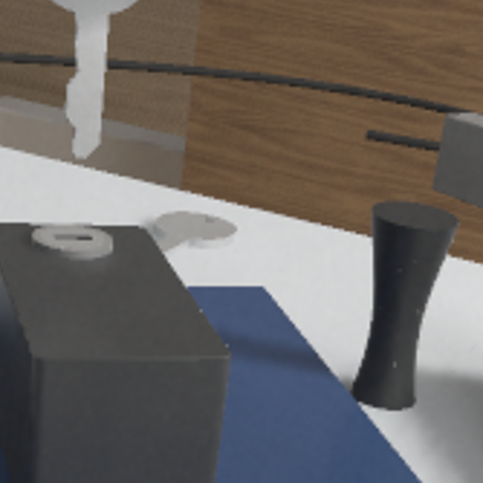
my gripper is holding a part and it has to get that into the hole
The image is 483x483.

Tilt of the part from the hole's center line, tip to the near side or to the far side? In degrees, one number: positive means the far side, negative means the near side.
-4

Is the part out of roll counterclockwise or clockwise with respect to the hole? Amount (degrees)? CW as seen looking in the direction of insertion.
Can't tell exactly from this view: somewhere between 23 deg clockwise and 14 deg counterclockwise. A closer look or another angle would help.

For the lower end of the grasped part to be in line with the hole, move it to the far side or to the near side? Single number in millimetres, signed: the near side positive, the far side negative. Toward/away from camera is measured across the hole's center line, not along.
1
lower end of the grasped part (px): (79, 157)
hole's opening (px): (72, 237)
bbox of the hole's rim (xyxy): [52, 235, 93, 239]
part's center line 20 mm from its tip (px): (86, 61)
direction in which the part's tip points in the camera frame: [-0.11, 0.93, 0.35]
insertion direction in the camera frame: [-0.12, 0.90, 0.41]
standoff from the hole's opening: 18 mm
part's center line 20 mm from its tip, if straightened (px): (86, 62)
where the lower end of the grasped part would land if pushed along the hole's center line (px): (73, 236)
